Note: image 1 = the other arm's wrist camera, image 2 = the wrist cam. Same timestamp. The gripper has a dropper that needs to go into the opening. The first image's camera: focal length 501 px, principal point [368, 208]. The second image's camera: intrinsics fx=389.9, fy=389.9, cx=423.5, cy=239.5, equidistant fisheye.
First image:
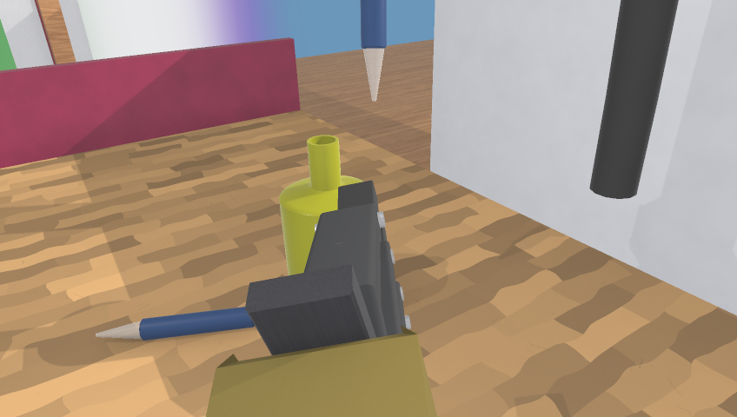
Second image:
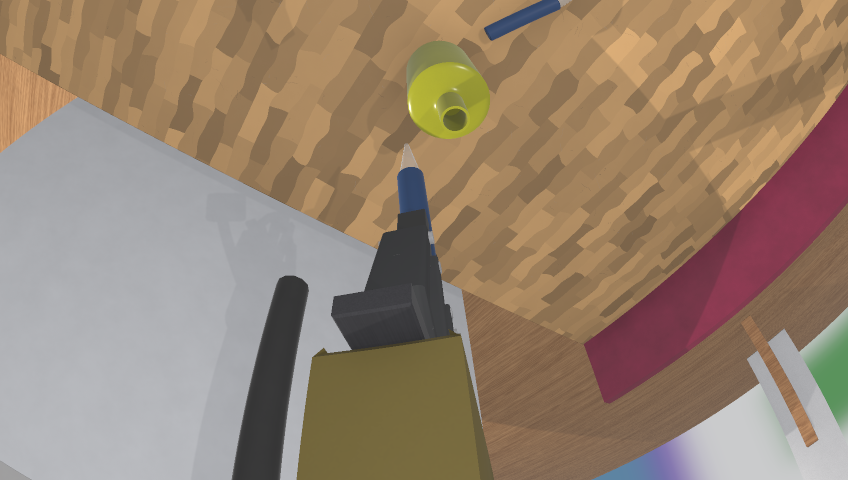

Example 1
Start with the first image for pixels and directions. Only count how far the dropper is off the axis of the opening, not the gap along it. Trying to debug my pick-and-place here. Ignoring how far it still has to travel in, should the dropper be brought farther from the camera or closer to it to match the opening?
Farther
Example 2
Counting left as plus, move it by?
32 mm
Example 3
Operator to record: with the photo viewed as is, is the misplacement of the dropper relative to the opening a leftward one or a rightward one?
Rightward
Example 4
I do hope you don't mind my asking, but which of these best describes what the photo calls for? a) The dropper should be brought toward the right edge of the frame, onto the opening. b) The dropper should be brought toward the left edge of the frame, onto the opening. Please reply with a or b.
b
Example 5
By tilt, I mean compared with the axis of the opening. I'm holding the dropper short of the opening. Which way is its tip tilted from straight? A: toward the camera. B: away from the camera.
A
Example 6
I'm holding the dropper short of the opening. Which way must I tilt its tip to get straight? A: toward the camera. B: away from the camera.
B
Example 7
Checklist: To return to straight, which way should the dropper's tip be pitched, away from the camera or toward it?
The tip should be pitched 11° away from the camera.
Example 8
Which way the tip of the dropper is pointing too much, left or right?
It points too much to the left.
